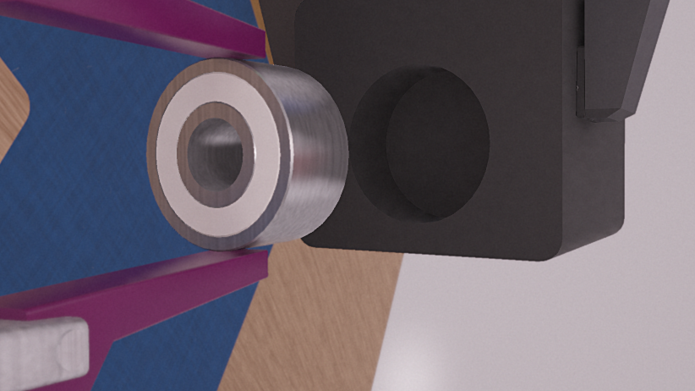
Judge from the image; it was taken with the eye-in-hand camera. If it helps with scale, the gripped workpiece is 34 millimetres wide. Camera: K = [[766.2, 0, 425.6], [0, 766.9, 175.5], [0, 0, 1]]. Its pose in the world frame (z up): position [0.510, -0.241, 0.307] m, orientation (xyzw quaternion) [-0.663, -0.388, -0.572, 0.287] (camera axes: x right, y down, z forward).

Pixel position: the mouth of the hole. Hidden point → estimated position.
(416, 144)
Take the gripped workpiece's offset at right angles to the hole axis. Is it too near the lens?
No
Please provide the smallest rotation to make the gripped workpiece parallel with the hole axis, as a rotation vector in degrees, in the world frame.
[0, 0, 0]
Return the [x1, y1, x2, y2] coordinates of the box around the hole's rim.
[349, 64, 489, 223]
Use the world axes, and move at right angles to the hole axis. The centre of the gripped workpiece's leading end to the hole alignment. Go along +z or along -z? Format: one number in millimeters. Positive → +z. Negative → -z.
14.8
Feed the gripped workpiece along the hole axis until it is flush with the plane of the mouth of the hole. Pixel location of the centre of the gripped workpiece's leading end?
(354, 153)
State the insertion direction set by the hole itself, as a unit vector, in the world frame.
[0.47, 0.83, 0.29]
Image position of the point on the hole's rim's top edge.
(416, 63)
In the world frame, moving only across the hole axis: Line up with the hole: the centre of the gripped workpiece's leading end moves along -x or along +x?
-x
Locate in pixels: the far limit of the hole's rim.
(348, 143)
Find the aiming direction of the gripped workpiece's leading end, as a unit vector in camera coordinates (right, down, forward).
[0.47, -0.03, 0.88]
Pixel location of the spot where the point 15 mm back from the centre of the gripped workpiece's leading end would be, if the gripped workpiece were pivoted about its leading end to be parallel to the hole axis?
(221, 154)
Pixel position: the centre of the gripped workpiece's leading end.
(275, 154)
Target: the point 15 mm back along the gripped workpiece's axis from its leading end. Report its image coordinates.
(220, 154)
